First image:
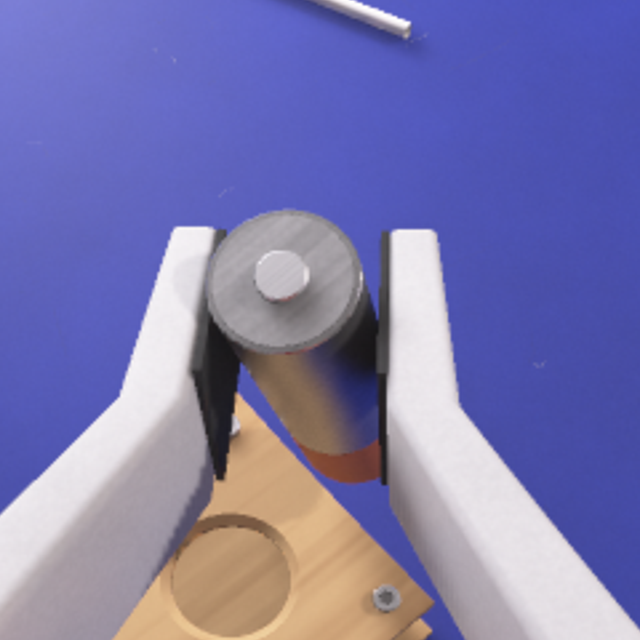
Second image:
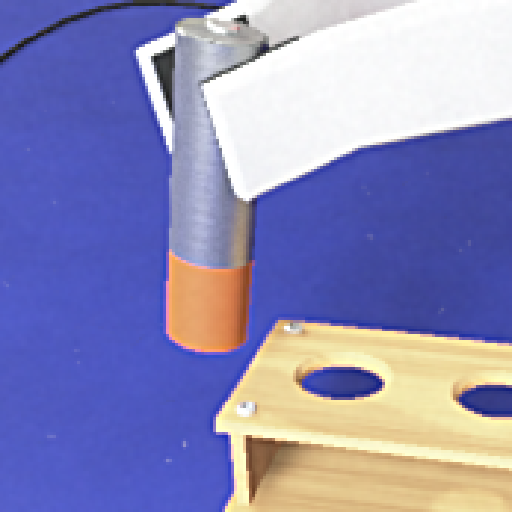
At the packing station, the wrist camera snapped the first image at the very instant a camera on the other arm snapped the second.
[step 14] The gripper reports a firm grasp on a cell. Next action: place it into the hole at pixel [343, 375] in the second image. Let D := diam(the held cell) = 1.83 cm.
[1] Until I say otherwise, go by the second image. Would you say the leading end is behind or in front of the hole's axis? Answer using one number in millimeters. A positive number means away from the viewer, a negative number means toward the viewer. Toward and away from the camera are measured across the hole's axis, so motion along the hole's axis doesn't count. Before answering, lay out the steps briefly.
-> The second image: leading end at (207, 334), hole at (343, 375)
The first image: leading end at (354, 431), hole at (229, 578)
Let g be the gap along the axis, d the offset away from the second image's camera, and s the offset to the right in the second image
s ≈ -31.1 mm
In the second image it looks 9.1 mm out along the axis: 0.88 g + 0.47 d + 0.03 s = 9.1
In the first image it looks 11.5 mm out along the axis: 0.28 g - 0.85 d - 0.44 s = 11.5
Solving: g = 8.5 mm, d = 5.4 mm
=> 5.4
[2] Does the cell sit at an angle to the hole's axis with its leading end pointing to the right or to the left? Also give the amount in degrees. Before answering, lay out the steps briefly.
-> Leading end at (207, 334)
50 mm back along its center line: (218, 110)
If it were straight, that would be at (184, 106)
The difference has a component of 33.9 px to the right
At about 4.98 px/mm, that's 33.9 / 4.98 = 6.8 mm
Its upper end leans asin(6.8 / 50) = 8° that way, so its leading end points to the left
=> left, 8°
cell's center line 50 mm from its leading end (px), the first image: (304, 325)
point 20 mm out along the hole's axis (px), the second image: (342, 294)
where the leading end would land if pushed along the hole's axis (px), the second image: (210, 367)
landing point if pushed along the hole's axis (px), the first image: (356, 449)
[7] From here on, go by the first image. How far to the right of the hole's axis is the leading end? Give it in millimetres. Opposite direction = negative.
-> 26.9
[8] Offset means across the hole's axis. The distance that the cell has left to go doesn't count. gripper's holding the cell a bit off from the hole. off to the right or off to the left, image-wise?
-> to the right
